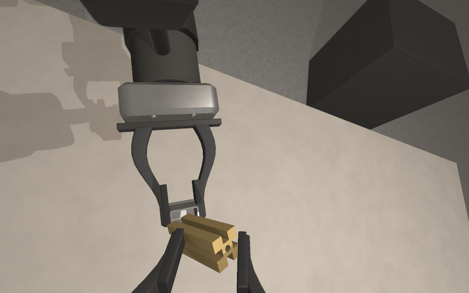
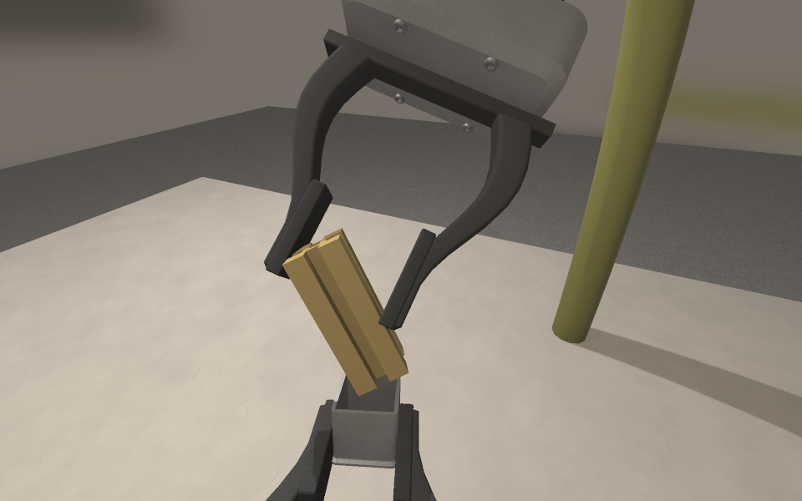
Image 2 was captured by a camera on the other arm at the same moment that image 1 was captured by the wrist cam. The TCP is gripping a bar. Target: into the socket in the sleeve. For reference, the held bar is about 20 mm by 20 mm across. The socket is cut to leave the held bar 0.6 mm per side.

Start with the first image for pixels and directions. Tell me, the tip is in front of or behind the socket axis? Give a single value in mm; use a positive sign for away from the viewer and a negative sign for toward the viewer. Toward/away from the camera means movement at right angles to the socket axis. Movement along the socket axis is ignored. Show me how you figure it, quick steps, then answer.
The first image: tip at [181, 230], socket at [185, 222]
The second image: tip at [382, 369], socket at [368, 390]
Let g be the gap along the axis, d the offset away from the first image's camera, and s the offset to the right in the first image
s ≈ -5.5 mm
In the first image it looks 4.3 mm out along the axis: 0.32 g + 0.95 d + 0.04 s = 4.3
In the second image it looks 7.6 mm out along the axis: 0.78 g + 0.63 d - 0.04 s = 7.6
Solving: g = 7.7 mm, d = 2.2 mm
Final answer: 2.2
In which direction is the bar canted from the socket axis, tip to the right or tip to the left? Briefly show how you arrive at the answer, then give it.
Tip at [181, 230]
50 mm back along its center line: [222, 246]
If it were straight, that would be at [189, 260]
The difference has a component of 36.3 px to the right
At about 1.71 px/mm, that's 36.3 / 1.71 = 21.2 mm
Its tail end leans asin(21.2 / 50) = 25° that way, so its tip points to the left
Final answer: left
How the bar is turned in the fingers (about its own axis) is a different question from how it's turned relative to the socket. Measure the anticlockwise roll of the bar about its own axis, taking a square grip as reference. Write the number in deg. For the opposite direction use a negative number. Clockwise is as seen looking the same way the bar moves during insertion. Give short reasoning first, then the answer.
Across its tip, its midline runs from [170, 237] to [191, 224]
Square in the fingers, that would run from [169, 232] to [191, 228]
So it's rolled about 22° anticlockwise
Final answer: 22
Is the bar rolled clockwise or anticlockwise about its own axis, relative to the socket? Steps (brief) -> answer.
Across its tip, its midline runs from [170, 237] to [191, 224]
Matched to the socket, that would run from [169, 235] to [191, 226]
So it's rolled about 10° anticlockwise
Final answer: anticlockwise
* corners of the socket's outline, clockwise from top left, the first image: [171, 212], [196, 207], [199, 231], [174, 237]
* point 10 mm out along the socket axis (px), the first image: [187, 226]
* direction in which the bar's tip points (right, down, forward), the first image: [-0.71, 0.07, 0.70]
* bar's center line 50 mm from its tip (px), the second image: [321, 257]
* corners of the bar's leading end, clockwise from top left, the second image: [358, 366], [402, 345], [408, 373], [358, 396]
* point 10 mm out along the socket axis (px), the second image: [368, 368]
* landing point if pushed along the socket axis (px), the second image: [382, 385]
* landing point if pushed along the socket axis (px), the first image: [180, 227]
